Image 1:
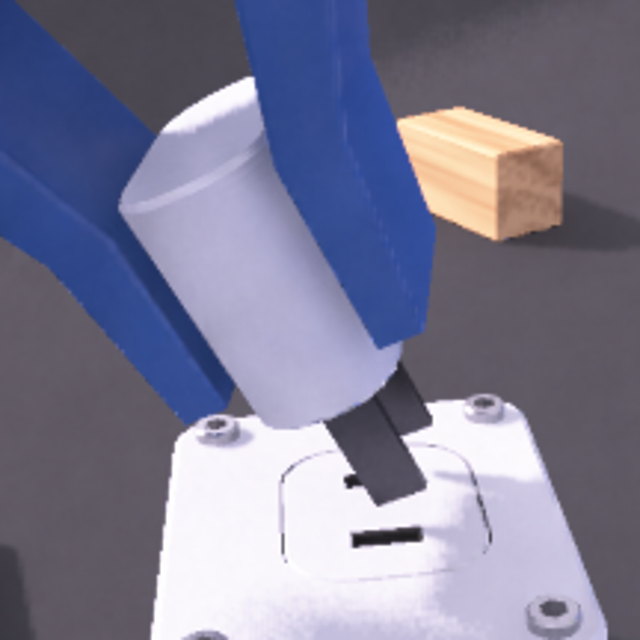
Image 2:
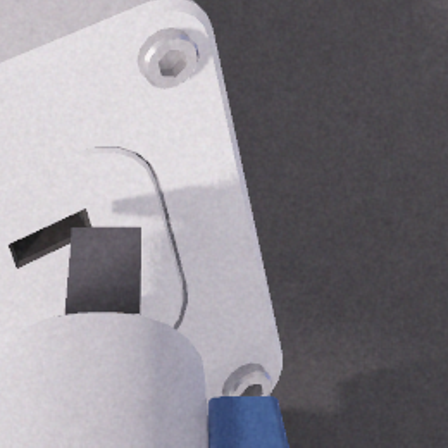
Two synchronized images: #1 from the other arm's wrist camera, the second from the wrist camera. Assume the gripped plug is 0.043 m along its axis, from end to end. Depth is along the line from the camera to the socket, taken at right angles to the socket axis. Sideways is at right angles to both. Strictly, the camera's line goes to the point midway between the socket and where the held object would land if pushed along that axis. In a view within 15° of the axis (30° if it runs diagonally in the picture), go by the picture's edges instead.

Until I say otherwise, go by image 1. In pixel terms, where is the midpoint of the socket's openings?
(382, 506)
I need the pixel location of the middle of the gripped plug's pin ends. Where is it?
(407, 463)
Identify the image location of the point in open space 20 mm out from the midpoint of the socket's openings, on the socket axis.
(371, 348)
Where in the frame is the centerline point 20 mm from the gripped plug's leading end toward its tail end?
(323, 323)
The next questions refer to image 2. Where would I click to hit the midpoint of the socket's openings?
(67, 286)
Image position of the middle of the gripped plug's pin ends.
(108, 280)
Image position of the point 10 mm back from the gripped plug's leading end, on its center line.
(105, 367)
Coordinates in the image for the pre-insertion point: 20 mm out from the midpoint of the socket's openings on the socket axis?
(148, 436)
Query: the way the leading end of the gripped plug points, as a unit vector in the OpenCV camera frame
[-0.03, -0.49, 0.87]
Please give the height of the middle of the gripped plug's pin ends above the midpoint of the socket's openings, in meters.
0.0042 m
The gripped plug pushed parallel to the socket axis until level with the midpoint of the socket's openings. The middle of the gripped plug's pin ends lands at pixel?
(93, 253)
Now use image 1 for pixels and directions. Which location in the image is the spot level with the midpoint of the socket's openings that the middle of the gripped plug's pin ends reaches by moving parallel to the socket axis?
(408, 493)
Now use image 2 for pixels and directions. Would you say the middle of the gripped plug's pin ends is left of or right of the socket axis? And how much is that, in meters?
Right, 0.0037 m
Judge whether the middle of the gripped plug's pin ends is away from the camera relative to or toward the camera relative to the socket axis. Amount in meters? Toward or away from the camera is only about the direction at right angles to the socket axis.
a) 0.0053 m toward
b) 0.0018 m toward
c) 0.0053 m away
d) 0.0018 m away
b
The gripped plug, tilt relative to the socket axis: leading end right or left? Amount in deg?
Right, 24°
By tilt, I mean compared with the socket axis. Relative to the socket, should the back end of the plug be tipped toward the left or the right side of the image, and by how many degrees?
Toward the right side, 24 degrees
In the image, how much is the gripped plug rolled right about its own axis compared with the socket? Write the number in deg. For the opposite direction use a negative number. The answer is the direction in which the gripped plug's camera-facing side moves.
11
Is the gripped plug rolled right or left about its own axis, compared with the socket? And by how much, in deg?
Right, 11°
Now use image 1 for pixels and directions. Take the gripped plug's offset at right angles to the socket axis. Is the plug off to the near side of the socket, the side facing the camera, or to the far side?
far
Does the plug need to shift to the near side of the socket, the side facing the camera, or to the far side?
near
